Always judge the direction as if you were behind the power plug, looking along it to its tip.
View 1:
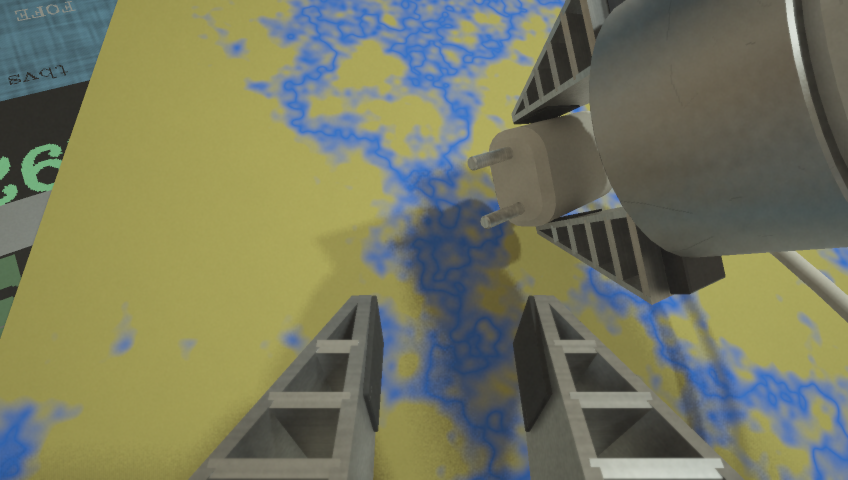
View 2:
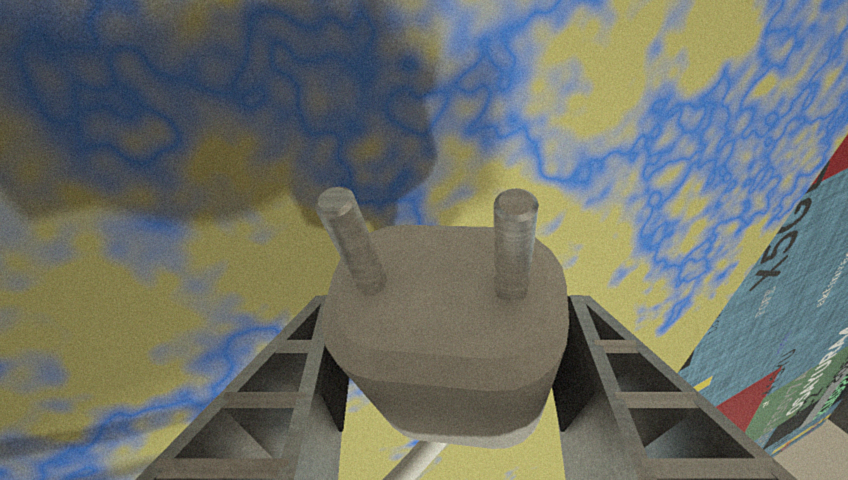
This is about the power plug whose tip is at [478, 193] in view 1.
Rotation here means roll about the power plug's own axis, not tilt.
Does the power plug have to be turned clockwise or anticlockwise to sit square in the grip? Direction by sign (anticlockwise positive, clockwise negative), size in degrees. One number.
-7.6
